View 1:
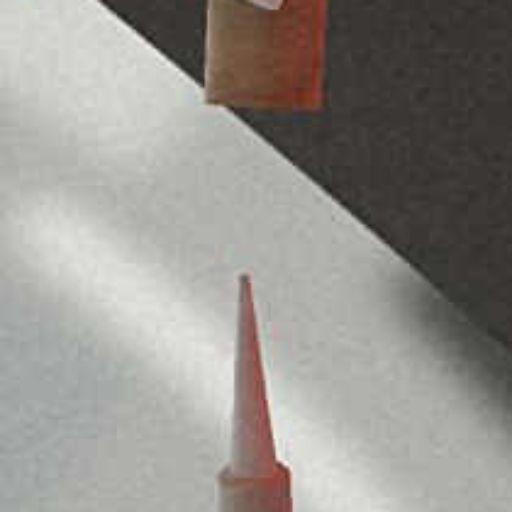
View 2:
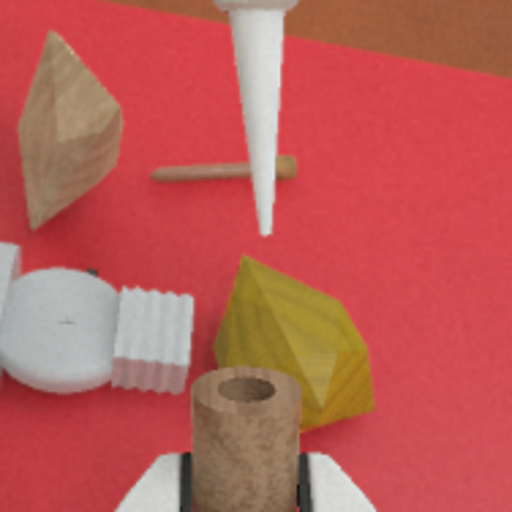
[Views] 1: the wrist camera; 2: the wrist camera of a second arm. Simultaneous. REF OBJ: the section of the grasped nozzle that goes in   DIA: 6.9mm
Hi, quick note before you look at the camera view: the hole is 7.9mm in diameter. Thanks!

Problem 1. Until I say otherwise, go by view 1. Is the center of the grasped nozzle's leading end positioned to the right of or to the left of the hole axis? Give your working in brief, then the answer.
Tip at (244, 274), hole at (262, 105)
Gap along the axis ≈ 22.6 mm
Pushed straight in, it lands at (251, 104)
Its miss has a component of 11.4 px left
Scale that way ≈ 7.84 px/mm
Offset = 11.4 / 7.84 = 1.5 mm
So: left
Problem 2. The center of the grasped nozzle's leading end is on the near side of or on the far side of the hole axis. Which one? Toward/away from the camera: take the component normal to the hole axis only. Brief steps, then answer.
View 1: tip at (244, 274), hole at (262, 105)
View 2: tip at (265, 233), hole at (246, 389)
Let g be the gap along the axis, d the offset away from view 1's camera, and s the offset to the right in view 1
s ≈ -1.5 mm
In view 1 it looks 22.5 mm out along the axis: 1.0 g - 0.04 d = 22.5
In view 2 it looks 2.0 mm across the axis (right is positive): 1.0 d + 0.09 s = 2.0
Solving: g = 22.6 mm, d = 2.1 mm
So: far side
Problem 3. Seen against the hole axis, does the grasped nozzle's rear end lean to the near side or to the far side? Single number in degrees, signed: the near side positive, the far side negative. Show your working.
Tip at (244, 274)
30 mm back along its center line: (254, 481)
If it were straight, that would be at (237, 474)
The difference has a component of 7.4 px to the near side
At about 3.27 px/mm, that's 7.4 / 3.27 = 2.3 mm
Its rear end leans asin(2.3 / 30) = 4° that way, so its tip points to the far side
So: 4
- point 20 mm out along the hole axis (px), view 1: (255, 260)
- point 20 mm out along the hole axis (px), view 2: (249, 248)
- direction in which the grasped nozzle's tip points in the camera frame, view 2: [0.04, 1.00, 0.03]
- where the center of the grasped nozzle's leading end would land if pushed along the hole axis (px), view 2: (261, 395)
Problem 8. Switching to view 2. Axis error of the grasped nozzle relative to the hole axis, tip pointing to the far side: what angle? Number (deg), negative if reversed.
-5
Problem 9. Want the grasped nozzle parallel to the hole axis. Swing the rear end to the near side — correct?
yes
